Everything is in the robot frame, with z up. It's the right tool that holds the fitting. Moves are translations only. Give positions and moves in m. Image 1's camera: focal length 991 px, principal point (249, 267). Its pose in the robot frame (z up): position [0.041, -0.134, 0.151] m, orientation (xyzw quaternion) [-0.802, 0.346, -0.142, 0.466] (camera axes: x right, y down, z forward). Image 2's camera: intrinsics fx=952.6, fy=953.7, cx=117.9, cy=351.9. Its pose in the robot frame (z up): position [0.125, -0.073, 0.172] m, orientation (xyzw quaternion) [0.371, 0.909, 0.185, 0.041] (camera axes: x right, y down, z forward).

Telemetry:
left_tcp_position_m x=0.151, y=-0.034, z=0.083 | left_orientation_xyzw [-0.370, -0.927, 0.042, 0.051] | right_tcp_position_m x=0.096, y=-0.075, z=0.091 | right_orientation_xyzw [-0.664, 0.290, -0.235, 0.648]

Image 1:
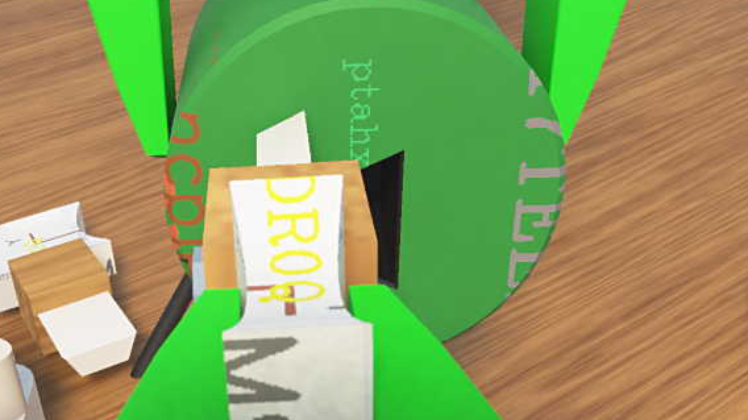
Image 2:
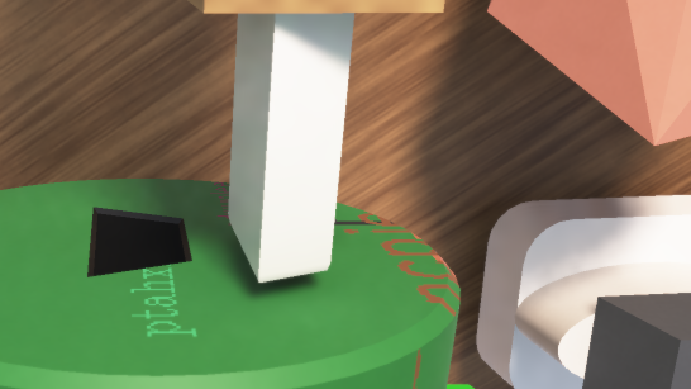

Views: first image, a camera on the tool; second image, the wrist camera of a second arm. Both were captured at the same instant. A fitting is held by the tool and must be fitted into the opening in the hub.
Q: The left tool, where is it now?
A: x=0.151, y=-0.034, z=0.083
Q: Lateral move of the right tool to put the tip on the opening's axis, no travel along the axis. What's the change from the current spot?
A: x=0.008, y=-0.008, z=-0.010
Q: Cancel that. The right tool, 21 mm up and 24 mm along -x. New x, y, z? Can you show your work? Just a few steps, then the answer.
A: Now at x=0.096, y=-0.075, z=0.091
Move by x=-0.024, y=0.000, z=0.021
x: 0.096 - 0.024 = 0.072
y: -0.075 + 0.000 = -0.075
z: 0.091 + 0.021 = 0.112
Final answer: x=0.072, y=-0.075, z=0.112
